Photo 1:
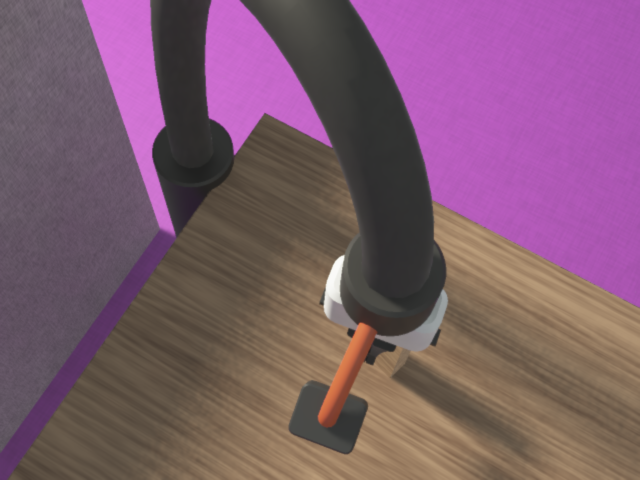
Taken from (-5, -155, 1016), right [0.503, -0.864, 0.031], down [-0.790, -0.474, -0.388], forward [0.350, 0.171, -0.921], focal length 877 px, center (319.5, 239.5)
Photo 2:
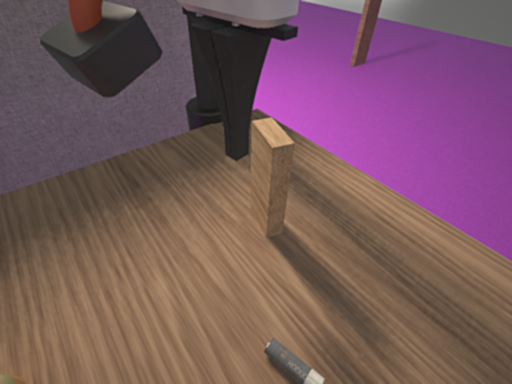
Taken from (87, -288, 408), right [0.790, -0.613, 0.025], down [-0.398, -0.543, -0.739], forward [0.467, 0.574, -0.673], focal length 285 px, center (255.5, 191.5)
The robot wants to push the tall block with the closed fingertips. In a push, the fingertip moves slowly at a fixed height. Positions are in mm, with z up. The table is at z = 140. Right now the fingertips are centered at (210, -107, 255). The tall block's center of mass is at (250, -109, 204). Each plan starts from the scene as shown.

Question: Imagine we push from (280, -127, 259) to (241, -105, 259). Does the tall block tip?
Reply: Yes.

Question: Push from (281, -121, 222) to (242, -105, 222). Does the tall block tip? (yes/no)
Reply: yes

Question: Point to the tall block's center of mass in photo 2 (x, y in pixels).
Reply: (268, 182)

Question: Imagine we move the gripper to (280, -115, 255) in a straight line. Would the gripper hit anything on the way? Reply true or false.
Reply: true

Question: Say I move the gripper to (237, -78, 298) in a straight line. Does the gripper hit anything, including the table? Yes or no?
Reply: No
